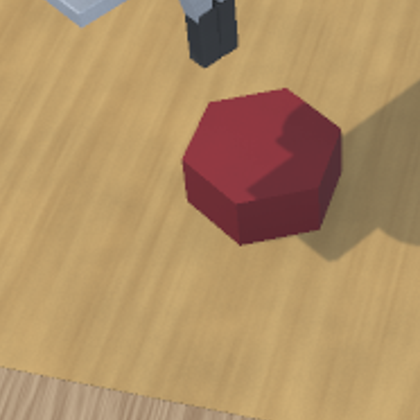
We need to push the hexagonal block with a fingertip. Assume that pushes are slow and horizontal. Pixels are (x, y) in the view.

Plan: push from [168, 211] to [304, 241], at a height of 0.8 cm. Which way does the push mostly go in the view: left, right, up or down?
right

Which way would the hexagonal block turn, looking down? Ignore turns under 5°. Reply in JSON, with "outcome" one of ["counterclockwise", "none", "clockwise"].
{"outcome": "counterclockwise"}
